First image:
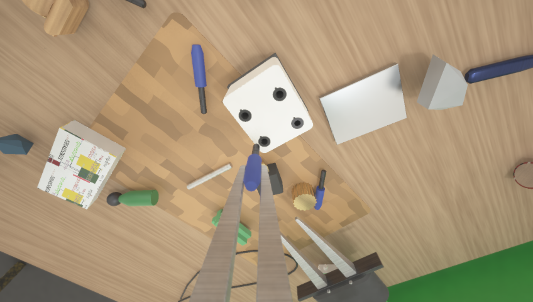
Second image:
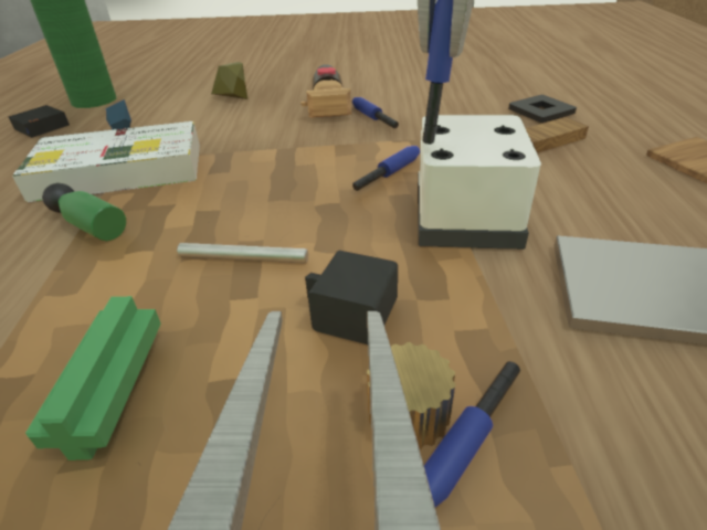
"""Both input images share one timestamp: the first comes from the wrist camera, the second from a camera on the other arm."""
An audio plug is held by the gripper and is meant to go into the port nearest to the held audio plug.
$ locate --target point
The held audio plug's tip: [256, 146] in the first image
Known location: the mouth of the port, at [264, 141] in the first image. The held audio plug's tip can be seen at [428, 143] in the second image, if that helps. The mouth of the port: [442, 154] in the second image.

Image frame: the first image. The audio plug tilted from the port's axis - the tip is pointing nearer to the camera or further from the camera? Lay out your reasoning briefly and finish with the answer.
If it were straight, the audio plug would be seen about 31° from end-on
It's seen about 22° from end-on
Its rear end leans 31 - 22 = 9° nearer to the camera, so its tip points further from the camera
=> further
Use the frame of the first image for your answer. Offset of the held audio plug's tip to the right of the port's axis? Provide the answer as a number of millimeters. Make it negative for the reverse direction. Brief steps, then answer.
Tip at [256, 146], port at [264, 141]
Gap along the axis ≈ 5.2 mm
Pushed straight in, it lands at [256, 143]
Its miss has a component of 7.7 px to the left
Scale that way ≈ 1.06 px/mm
Offset = 7.7 / 1.06 = 7.3 mm
=> -7.3
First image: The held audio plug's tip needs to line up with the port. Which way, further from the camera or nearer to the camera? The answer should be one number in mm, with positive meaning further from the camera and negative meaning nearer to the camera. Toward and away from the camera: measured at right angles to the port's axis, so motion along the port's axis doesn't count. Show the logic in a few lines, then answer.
The first image: tip at [256, 146], port at [264, 141]
The second image: tip at [428, 143], port at [442, 154]
Let g be the gap along the axis, d the offset away from the first image's camera, and s the offset to the right in the first image
s ≈ -7.2 mm
In the first image it looks 4.5 mm out along the axis: 0.5 g + 0.86 d + 0.03 s = 4.5
In the second image it looks 5.4 mm out along the axis: 0.91 g - 0.36 d - 0.22 s = 5.4
Solving: g = 5.2 mm, d = 2.5 mm
=> -2.5
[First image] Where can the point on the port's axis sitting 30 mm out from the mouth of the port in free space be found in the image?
[264, 160]
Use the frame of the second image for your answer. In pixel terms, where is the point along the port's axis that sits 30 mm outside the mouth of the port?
[447, 95]
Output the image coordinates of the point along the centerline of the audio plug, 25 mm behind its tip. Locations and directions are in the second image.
[435, 91]
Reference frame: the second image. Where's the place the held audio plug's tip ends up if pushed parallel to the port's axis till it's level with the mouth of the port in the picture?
[427, 152]
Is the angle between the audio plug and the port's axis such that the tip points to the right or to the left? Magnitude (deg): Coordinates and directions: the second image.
4° left
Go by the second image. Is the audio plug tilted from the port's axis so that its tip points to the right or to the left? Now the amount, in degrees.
4° left
